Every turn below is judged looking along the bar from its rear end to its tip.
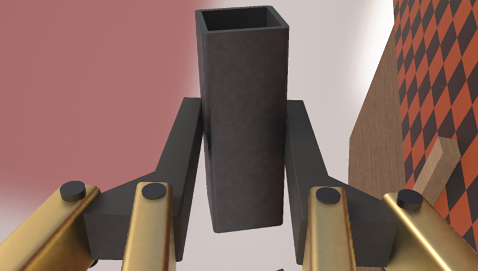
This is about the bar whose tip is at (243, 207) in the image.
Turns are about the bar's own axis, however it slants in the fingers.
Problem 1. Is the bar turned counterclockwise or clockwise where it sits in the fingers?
counterclockwise
